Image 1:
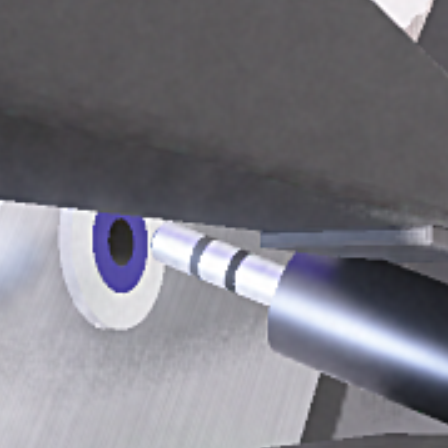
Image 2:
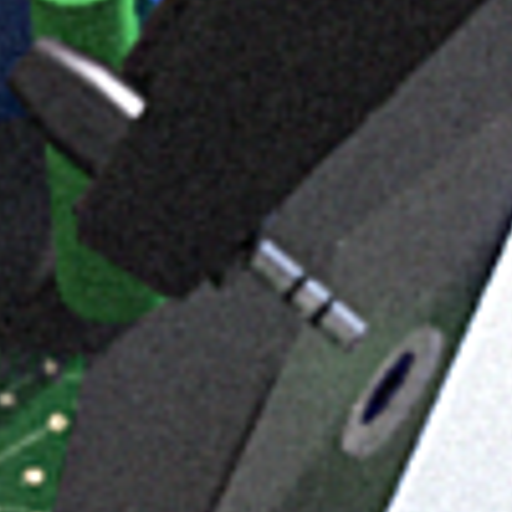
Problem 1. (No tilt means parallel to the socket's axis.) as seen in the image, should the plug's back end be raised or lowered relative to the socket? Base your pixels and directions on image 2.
it should be lowered.

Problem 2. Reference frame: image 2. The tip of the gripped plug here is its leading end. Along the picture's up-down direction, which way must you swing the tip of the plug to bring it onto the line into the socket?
Upward

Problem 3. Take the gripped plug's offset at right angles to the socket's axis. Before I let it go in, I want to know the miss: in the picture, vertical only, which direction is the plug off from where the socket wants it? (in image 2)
Up

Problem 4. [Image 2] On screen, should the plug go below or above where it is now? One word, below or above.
below

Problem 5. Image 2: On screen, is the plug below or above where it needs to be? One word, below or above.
above

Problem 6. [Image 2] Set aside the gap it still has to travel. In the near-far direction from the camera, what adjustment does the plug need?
Move it farther from the camera.

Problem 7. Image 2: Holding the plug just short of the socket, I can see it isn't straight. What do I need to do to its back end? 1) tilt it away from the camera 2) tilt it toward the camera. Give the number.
2

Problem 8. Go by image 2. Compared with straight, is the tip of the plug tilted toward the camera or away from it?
The tip is tilted 19° toward the camera.

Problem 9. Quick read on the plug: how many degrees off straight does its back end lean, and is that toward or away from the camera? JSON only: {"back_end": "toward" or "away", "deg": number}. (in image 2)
{"back_end": "away", "deg": 19}
